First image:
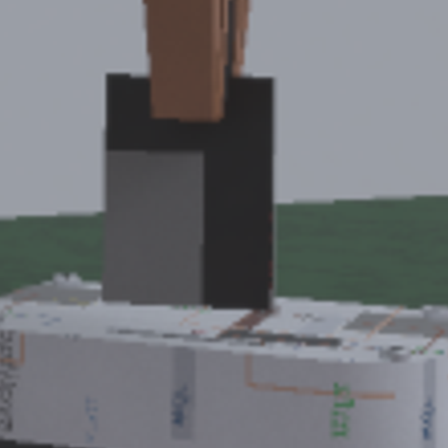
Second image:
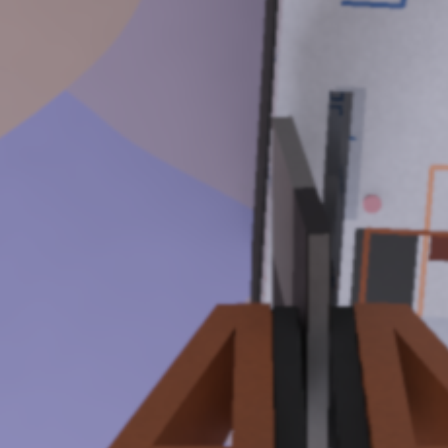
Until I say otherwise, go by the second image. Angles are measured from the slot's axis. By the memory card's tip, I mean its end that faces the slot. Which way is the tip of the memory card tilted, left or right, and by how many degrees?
Left, 5 degrees
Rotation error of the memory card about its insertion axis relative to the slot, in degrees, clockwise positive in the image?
-3
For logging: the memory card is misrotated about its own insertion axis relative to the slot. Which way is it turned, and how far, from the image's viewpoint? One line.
counterclockwise 3 degrees
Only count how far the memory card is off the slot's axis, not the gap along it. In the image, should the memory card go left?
No
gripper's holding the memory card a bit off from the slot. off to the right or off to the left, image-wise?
to the left
